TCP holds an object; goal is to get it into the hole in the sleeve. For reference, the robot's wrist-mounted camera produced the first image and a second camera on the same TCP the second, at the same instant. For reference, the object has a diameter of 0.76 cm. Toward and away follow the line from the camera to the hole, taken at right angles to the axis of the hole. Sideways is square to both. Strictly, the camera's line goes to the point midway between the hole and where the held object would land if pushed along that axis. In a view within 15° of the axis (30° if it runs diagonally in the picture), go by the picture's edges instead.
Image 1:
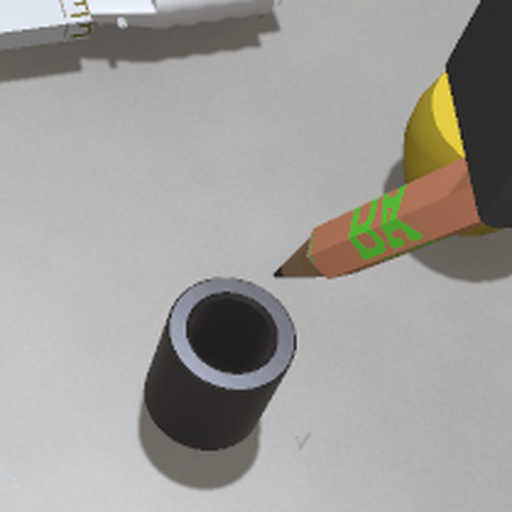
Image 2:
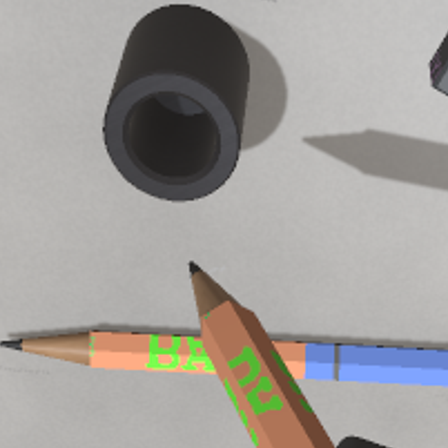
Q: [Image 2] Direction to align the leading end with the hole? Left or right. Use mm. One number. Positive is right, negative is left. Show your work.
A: Leading end at (191, 263), hole at (171, 139)
Gap along the axis ≈ 29.2 mm
Pushed straight in, it lands at (208, 158)
Its miss has a component of 39.9 px right
Scale that way ≈ 6.98 px/mm
Offset = 39.9 / 6.98 = 5.7 mm
Answer: -5.7
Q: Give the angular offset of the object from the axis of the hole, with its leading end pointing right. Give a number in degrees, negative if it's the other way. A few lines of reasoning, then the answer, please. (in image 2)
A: Leading end at (191, 263)
30 mm back along its center line: (259, 384)
If it were straight, that would be at (168, 401)
The difference has a component of 85.1 px right
At about 8.76 px/mm, that's 85.1 / 8.76 = 9.7 mm
Its back end leans asin(9.7 / 30) = 19° that way, so its leading end points left
Answer: -19
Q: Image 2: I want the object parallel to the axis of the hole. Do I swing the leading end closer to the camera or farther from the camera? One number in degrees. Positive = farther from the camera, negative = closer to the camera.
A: -8
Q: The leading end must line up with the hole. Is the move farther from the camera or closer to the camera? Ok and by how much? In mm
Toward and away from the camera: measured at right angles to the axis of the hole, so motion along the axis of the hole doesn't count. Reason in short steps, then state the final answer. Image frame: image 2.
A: Image 2: leading end at (191, 263), hole at (171, 139)
Image 1: leading end at (275, 275), hole at (232, 332)
Let g be the gap along the axis, d the offset away from image 2's camera, and s the offset to the right in image 2
s ≈ 5.7 mm
In image 2 it looks 14.3 mm out along the axis: 0.45 g + 0.89 d - 0.03 s = 14.3
In image 1 it looks 9.5 mm out along the axis: 0.49 g - 0.5 d - 0.72 s = 9.5
Solving: g = 29.3 mm, d = 1.5 mm
Answer: 1.5 mm closer
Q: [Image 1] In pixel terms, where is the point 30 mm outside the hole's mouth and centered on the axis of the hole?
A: (277, 235)
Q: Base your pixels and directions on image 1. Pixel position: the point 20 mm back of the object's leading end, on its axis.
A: (345, 245)
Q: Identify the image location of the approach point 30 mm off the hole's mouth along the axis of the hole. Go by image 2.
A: (149, 246)
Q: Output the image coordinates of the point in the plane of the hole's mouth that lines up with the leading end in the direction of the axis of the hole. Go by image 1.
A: (231, 366)
